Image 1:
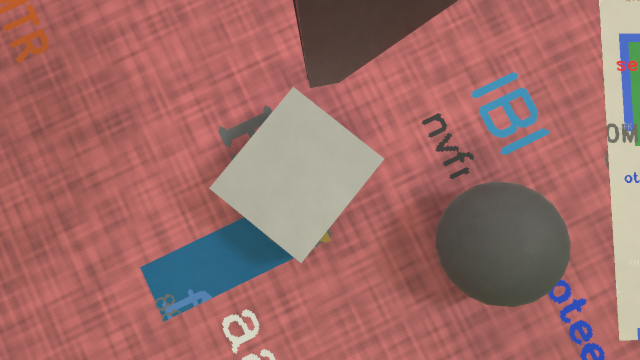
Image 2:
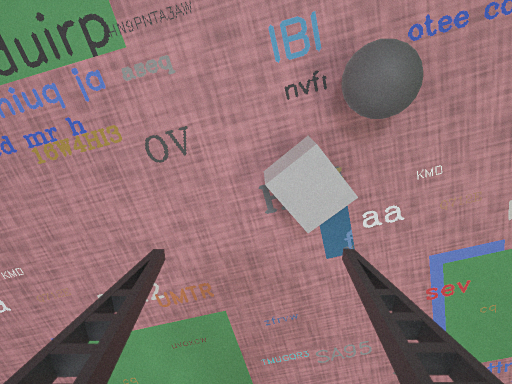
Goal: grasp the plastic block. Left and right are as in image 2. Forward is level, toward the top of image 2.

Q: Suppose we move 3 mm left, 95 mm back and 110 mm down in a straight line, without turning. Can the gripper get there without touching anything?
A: Yes
